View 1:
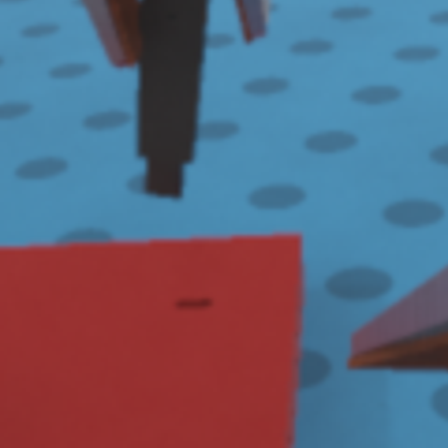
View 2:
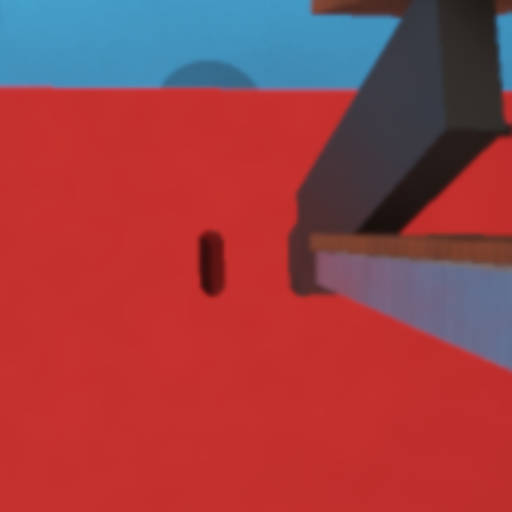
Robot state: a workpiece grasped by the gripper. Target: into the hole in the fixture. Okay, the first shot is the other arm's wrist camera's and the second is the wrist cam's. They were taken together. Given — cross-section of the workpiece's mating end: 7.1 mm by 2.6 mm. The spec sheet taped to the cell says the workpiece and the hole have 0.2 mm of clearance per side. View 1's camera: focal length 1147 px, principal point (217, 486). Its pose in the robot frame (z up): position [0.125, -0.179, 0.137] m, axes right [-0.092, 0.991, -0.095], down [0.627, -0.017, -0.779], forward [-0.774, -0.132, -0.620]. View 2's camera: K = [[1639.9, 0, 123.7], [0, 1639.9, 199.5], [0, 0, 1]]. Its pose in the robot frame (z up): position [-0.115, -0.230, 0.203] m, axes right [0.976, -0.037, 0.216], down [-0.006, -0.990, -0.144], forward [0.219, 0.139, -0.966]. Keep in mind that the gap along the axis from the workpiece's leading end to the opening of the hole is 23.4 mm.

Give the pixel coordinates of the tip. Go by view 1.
(163, 195)
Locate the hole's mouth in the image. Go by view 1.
(193, 303)
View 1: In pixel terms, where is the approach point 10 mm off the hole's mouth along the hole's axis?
(187, 256)
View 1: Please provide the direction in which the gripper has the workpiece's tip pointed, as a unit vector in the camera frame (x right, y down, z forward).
[-0.08, 0.83, 0.55]
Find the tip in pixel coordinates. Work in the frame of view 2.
(300, 263)
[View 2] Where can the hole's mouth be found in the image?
(211, 262)
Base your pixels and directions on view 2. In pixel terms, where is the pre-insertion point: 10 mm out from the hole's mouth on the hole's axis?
(237, 252)
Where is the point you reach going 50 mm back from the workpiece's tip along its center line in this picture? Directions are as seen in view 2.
(455, 64)
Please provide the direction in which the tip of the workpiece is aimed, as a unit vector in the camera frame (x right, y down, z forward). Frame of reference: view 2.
[-0.11, 0.31, 0.95]
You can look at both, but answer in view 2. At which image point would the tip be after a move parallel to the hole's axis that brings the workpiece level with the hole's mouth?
(233, 285)
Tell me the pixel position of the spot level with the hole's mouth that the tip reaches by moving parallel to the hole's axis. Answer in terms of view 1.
(178, 310)
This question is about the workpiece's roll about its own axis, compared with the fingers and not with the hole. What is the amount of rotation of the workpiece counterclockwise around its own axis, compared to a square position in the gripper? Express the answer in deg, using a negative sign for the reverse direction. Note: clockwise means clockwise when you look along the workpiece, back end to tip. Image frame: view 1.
-2
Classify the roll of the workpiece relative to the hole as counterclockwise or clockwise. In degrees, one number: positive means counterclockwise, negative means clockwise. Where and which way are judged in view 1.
-3
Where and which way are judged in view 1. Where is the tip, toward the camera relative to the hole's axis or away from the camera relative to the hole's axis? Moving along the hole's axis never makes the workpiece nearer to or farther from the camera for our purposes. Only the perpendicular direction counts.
Toward
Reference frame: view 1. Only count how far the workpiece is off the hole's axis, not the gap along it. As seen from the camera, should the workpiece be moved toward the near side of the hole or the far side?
far
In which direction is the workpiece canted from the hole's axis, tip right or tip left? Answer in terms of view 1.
Left
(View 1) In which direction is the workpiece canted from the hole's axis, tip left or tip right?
Left
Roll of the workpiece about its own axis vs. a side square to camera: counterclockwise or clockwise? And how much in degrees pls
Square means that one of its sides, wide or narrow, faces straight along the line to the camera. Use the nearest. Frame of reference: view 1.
Can't tell exactly from this view: probably between 17° clockwise and 27° counterclockwise. A closer look or another angle would help.
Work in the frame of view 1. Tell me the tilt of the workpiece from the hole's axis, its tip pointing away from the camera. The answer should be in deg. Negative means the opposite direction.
-4
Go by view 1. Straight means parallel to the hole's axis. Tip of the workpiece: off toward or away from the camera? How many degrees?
Toward, 4°
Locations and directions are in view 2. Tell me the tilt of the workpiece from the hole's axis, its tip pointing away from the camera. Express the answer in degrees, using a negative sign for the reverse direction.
2
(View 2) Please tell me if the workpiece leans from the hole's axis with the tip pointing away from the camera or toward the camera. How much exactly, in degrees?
Away, 2°
